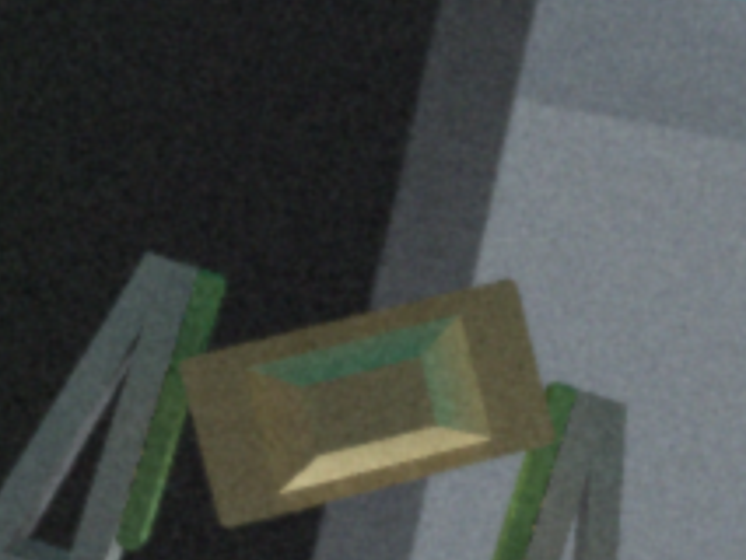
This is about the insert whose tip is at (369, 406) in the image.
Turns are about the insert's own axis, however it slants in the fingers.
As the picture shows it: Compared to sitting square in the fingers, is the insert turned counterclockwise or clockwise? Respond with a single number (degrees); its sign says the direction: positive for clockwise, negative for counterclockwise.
-32
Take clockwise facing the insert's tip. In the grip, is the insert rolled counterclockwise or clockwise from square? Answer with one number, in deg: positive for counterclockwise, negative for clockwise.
32
